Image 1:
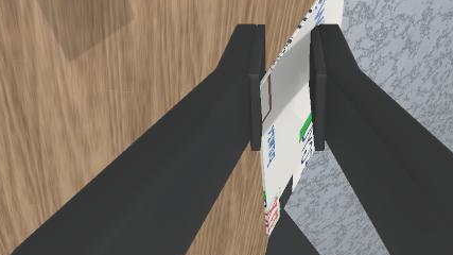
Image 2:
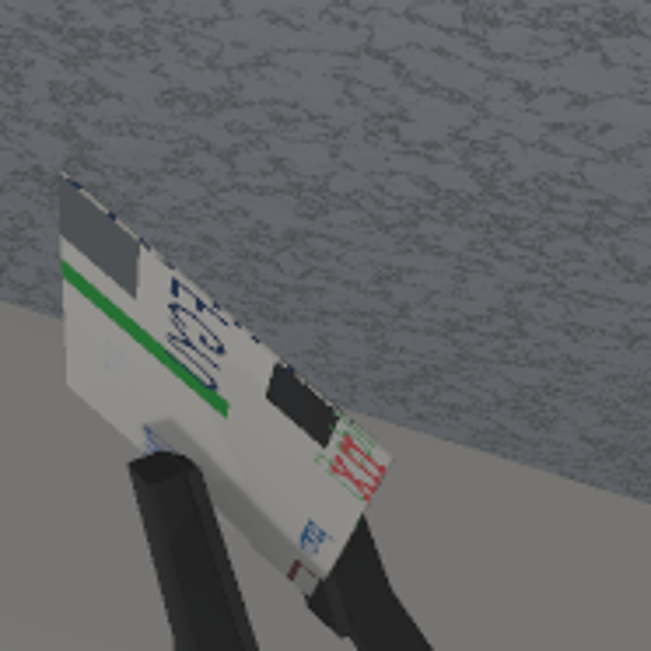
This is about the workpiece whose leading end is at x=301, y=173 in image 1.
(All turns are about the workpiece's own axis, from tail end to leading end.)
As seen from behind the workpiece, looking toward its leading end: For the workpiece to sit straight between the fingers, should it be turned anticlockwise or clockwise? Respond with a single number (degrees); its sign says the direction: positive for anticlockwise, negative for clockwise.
27
